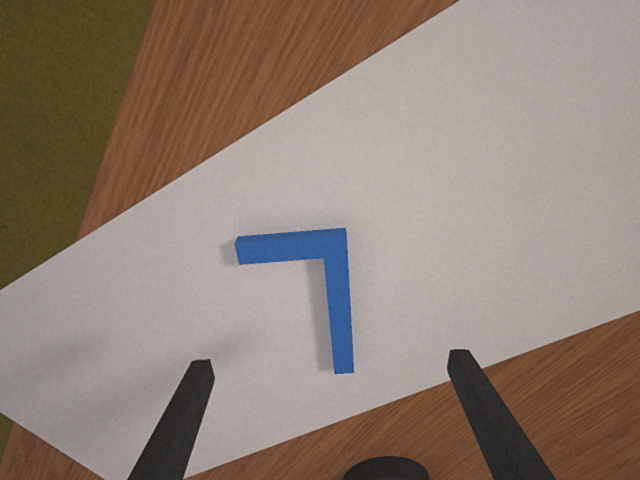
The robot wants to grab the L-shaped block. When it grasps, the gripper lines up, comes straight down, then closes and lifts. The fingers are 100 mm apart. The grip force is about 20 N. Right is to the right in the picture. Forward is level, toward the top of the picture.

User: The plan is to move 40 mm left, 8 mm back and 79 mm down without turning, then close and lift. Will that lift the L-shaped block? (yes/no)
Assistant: no

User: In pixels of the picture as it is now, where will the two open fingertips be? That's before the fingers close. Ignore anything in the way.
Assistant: (189, 280) and (341, 274)

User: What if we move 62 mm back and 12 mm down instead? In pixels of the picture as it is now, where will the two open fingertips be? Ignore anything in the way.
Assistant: (236, 431) and (419, 424)

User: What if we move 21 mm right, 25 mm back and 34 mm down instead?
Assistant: (275, 351) and (455, 344)

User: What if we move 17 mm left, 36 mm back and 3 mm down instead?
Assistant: (190, 416) and (396, 408)

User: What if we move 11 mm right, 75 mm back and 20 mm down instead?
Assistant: (260, 432) and (431, 426)

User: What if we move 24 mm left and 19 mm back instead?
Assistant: (164, 398) and (386, 390)

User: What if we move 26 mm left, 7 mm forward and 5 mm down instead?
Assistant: (153, 349) and (386, 339)
